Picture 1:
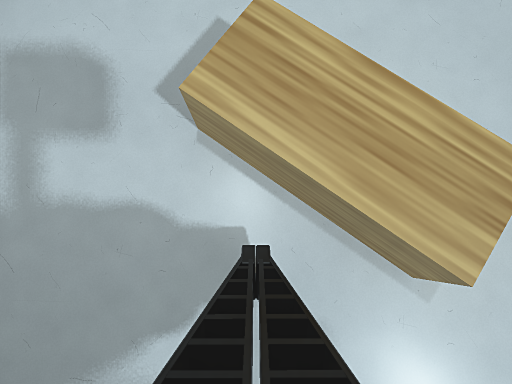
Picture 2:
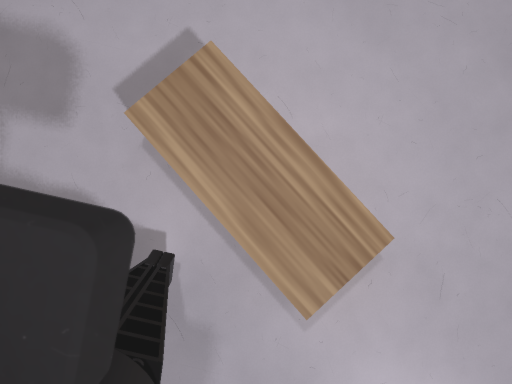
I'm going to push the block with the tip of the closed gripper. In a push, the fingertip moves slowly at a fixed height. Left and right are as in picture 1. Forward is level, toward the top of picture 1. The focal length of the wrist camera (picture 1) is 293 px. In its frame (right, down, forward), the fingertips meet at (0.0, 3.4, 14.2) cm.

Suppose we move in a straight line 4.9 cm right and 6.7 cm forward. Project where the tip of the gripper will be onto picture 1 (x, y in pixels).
(347, 132)

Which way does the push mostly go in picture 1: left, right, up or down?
up

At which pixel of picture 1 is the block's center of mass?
(340, 142)

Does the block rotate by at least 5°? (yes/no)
no
